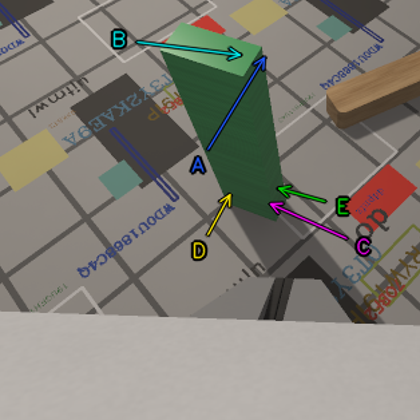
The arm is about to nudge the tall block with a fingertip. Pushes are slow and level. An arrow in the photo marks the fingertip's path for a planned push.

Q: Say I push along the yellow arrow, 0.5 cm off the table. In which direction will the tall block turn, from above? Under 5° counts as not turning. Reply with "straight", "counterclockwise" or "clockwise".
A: clockwise
